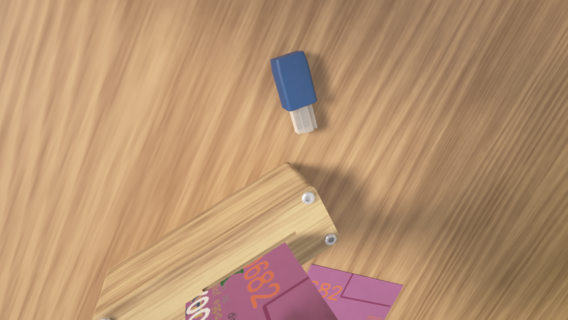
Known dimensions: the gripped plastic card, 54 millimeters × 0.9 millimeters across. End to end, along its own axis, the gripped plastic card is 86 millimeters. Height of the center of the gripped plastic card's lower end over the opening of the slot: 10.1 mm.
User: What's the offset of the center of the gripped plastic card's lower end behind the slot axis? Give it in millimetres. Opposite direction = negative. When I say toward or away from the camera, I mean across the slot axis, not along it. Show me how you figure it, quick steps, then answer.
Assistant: Leading end at (236, 272), slot at (250, 261)
Gap along the axis ≈ 10.1 mm
Pushed straight in, it lands at (233, 260)
Its miss has a component of 6.7 px toward the viewer
Scale that way ≈ 1.64 px/mm
Offset = 6.7 / 1.64 = 4.1 mm
Answer: -4.1
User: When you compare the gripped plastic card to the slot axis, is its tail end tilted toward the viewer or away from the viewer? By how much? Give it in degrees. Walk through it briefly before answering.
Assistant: If it were straight, the gripped plastic card would be seen about 37° from end-on
It's seen about 28° from end-on
Its tail end leans 37 - 28 = 9° toward the viewer, so its leading end points away from the viewer
Answer: Toward, 9°
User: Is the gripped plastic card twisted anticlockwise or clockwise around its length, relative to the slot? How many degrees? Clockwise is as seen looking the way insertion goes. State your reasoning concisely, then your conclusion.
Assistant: Across its leading end, its midline runs from (188, 302) to (282, 244)
Matched to the slot, that would run from (189, 303) to (282, 242)
So it's rolled about 2° clockwise
Answer: Clockwise, 2°
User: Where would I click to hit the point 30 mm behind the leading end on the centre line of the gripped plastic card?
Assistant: (246, 308)
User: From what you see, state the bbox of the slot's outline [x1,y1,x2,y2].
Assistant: [201, 231, 296, 292]
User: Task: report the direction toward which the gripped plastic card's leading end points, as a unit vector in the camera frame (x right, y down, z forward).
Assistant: [-0.25, -0.16, 0.95]
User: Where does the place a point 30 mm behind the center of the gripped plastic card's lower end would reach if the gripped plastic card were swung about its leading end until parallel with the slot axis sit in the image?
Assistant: (249, 318)
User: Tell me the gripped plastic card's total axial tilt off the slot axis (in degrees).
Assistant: 9°
